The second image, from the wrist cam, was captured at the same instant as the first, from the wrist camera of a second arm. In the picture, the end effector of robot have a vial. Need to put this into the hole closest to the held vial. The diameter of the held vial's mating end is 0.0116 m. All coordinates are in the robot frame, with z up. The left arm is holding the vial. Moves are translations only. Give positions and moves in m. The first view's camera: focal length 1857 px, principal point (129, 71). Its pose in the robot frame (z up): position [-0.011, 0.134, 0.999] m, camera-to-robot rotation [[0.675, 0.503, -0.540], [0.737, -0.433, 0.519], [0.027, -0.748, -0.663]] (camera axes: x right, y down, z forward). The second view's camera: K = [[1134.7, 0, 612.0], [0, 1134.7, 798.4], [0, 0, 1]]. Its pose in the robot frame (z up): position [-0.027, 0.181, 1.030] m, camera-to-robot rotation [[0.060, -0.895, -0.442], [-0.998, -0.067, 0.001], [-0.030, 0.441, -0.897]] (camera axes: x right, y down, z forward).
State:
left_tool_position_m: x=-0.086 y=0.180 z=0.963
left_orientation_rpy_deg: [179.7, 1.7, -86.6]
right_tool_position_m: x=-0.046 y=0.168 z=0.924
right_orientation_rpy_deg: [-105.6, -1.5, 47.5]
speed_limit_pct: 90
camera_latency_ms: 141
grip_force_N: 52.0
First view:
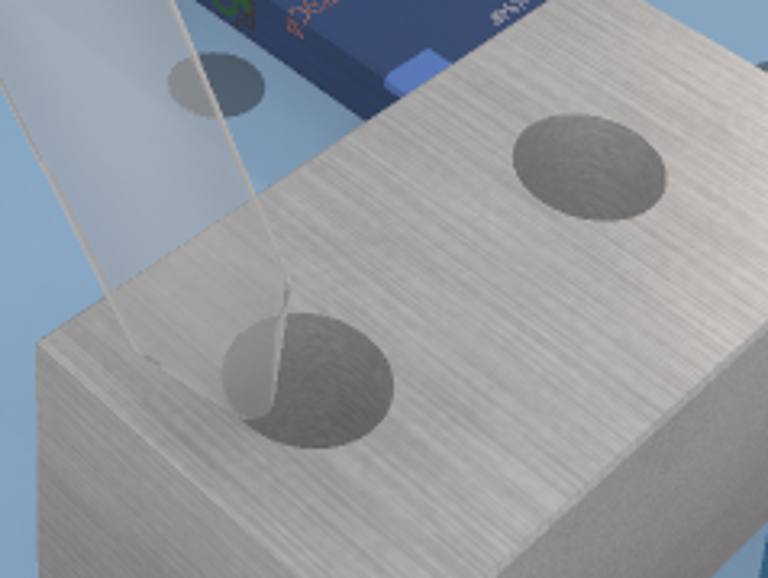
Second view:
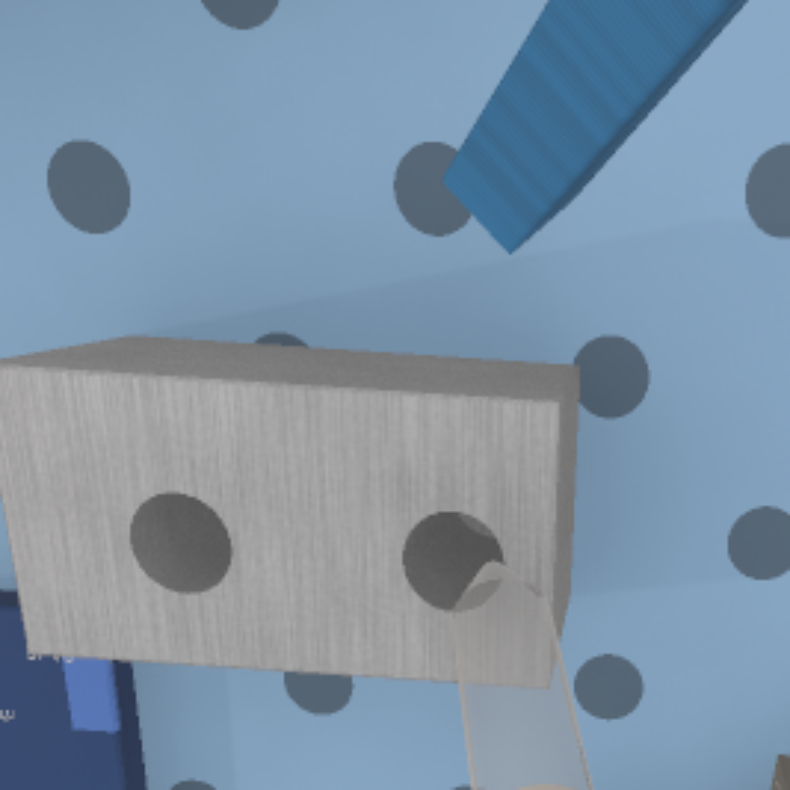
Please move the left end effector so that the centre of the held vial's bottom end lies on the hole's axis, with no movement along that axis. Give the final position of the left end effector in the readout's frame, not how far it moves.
x=-0.085 y=0.185 z=0.963
